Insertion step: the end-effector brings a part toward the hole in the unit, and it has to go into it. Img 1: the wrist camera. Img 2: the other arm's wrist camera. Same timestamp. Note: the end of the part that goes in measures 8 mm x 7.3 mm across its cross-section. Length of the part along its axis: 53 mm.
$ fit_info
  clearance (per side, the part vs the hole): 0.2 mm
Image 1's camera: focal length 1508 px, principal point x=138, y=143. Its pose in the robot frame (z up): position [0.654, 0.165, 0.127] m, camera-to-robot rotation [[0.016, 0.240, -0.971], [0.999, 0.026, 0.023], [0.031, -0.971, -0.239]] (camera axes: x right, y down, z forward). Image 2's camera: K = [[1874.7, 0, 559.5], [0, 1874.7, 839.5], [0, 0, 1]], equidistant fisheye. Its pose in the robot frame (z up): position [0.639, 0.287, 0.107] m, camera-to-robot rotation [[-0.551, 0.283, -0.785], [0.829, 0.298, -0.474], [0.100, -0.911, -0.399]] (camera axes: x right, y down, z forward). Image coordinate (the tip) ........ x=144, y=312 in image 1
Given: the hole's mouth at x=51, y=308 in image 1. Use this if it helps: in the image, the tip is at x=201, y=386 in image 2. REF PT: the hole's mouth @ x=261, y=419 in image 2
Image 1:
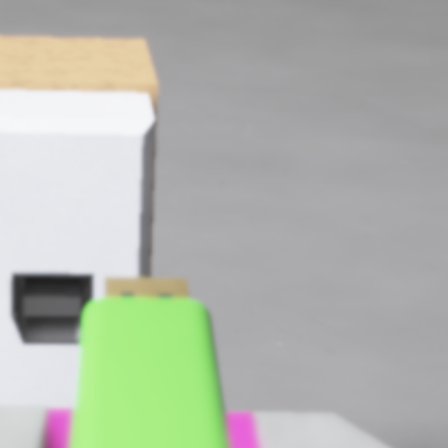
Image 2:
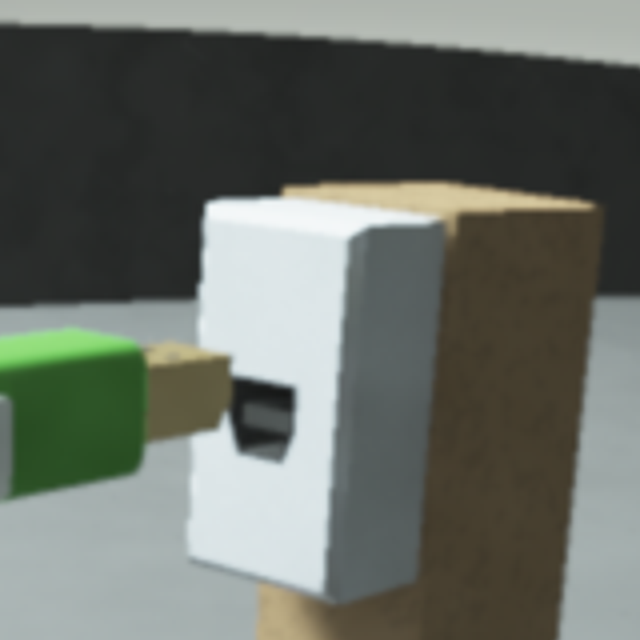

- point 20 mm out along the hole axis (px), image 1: x=50, y=379
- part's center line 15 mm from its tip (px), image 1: x=146, y=371
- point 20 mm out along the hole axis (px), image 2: x=125, y=445
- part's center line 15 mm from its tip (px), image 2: x=79, y=405
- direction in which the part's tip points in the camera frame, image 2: [0.56, -0.28, 0.78]
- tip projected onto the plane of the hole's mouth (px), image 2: x=335, y=365
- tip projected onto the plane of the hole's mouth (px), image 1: x=135, y=249
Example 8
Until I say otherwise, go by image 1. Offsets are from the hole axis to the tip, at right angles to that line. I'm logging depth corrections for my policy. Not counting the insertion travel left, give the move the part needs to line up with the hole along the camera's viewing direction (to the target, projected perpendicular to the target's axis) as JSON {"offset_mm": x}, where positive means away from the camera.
{"offset_mm": 6}
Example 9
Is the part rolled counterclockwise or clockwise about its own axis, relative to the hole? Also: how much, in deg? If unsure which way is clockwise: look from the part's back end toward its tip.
0°
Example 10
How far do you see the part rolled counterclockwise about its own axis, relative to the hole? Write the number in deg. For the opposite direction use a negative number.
0
